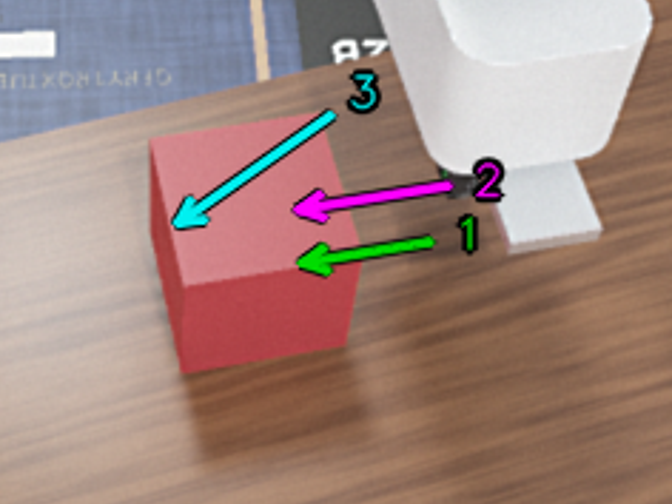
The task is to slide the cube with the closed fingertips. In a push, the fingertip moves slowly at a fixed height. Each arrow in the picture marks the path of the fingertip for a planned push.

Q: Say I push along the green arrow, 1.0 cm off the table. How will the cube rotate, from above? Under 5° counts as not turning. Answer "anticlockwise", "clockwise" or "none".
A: none
